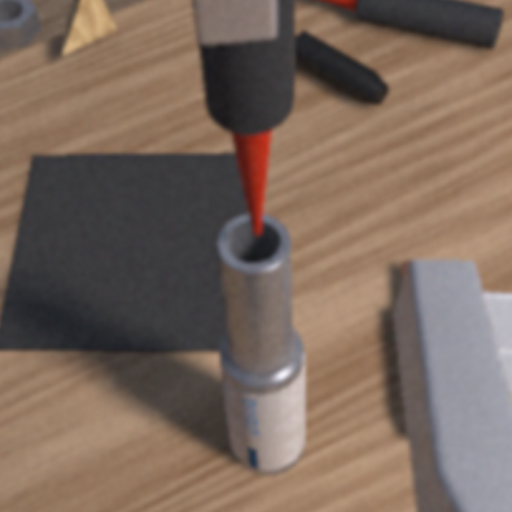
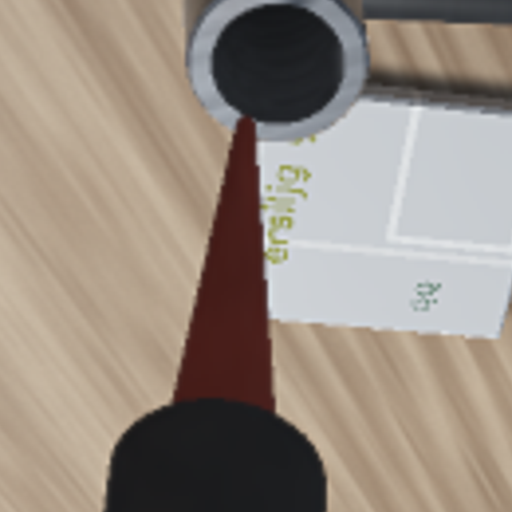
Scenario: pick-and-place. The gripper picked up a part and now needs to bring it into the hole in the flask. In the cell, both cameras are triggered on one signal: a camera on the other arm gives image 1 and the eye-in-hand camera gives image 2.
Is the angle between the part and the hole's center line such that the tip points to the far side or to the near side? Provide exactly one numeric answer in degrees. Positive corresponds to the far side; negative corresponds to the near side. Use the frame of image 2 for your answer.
0

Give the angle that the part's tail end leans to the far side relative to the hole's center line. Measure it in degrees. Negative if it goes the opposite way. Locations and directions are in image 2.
0

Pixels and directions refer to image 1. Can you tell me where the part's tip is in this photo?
(256, 231)

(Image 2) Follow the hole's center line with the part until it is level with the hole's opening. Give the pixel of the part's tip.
(242, 73)

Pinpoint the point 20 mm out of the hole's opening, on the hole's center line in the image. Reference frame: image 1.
(249, 180)

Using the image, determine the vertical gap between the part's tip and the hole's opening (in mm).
7.5

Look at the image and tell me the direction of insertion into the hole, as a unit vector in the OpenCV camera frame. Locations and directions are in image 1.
[0.07, 0.58, 0.81]

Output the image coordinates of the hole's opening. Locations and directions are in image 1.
(253, 241)

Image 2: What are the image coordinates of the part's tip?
(245, 125)

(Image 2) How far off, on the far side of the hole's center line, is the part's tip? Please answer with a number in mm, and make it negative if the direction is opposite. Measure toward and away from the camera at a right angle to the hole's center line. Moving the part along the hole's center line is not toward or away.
0.6

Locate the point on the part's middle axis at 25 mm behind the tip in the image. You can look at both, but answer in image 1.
(252, 158)

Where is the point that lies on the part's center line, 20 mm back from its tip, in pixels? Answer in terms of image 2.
(233, 279)

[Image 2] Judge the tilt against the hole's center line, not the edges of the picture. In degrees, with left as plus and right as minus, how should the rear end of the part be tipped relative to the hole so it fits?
-5°

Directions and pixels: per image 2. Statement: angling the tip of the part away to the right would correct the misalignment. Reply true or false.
false

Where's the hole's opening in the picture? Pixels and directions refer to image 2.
(278, 65)

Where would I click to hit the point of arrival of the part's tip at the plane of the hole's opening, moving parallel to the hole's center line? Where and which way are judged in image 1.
(258, 253)

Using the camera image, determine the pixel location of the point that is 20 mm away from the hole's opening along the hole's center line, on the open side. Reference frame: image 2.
(291, 209)
